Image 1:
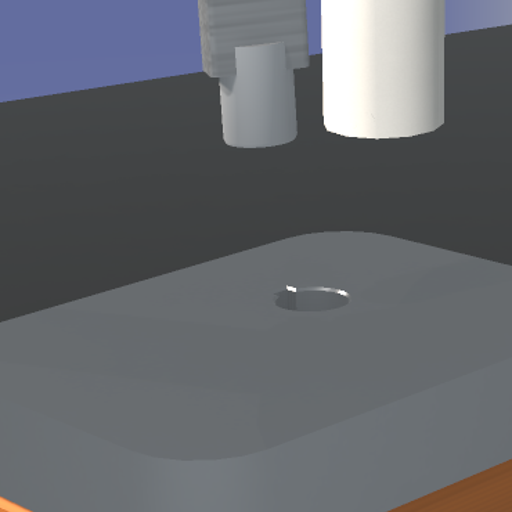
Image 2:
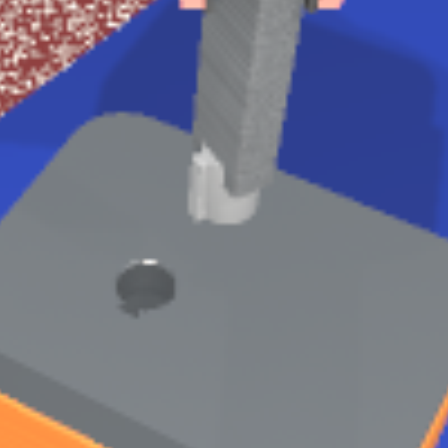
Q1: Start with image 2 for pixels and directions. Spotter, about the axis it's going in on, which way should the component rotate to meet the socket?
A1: Counterclockwise
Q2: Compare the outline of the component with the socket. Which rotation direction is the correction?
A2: Counterclockwise
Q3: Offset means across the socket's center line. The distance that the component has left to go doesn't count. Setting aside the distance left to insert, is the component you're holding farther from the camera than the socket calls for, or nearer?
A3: Nearer
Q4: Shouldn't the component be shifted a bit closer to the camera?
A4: No
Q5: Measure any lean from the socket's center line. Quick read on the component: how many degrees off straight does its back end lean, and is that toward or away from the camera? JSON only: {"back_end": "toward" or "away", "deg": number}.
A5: {"back_end": "toward", "deg": 2}
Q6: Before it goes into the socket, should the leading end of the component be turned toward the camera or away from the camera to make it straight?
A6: toward
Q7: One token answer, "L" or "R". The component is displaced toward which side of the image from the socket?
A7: R
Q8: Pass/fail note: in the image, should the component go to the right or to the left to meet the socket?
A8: To the left
